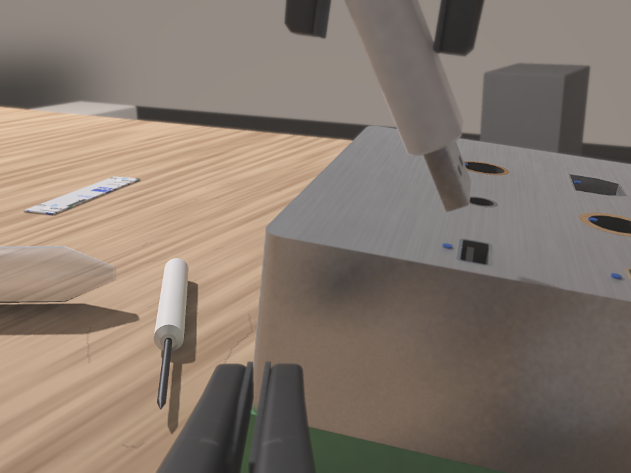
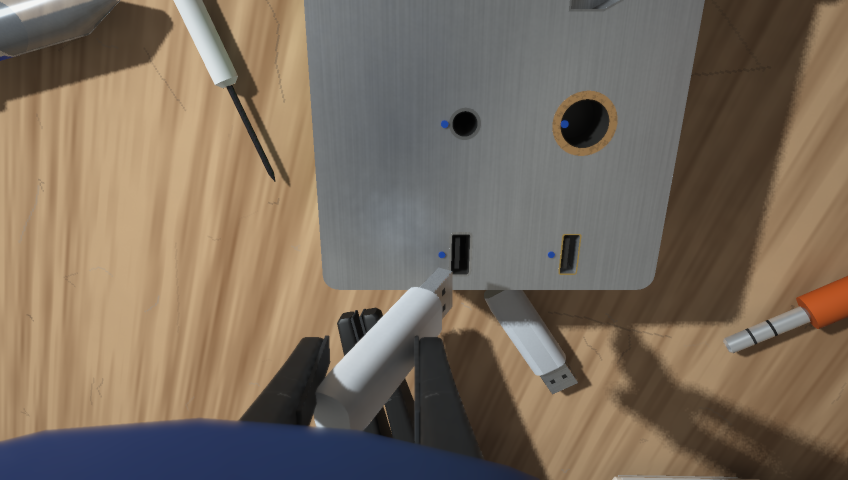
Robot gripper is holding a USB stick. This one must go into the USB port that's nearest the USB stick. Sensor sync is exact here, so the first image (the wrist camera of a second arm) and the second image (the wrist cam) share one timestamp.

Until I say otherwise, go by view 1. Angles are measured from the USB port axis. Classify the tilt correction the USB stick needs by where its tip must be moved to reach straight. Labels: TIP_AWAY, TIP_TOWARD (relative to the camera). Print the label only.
TIP_TOWARD
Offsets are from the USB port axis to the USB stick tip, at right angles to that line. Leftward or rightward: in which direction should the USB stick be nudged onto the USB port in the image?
Rightward
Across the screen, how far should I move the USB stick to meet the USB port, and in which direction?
4.8 mm to the right
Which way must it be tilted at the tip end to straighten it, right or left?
left
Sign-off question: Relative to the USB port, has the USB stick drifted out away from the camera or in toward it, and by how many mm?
In toward the camera, 4.8 mm
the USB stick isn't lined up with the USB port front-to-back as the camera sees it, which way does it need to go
back, away from the camera
